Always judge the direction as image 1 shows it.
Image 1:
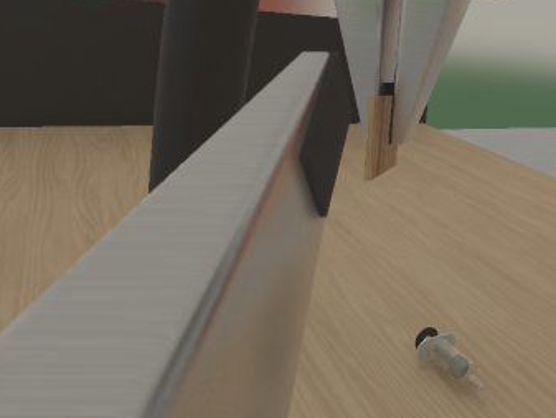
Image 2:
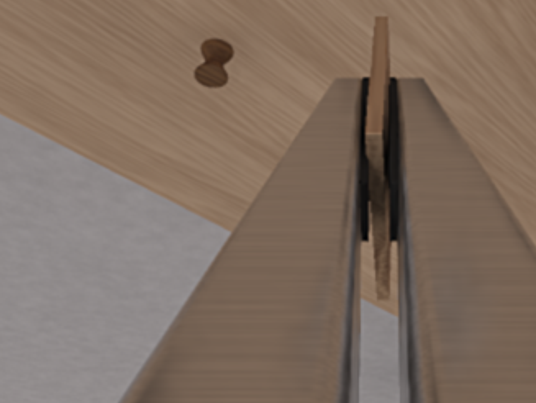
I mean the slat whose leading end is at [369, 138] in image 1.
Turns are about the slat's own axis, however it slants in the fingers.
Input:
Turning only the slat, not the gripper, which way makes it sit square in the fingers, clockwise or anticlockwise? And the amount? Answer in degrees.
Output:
2° clockwise
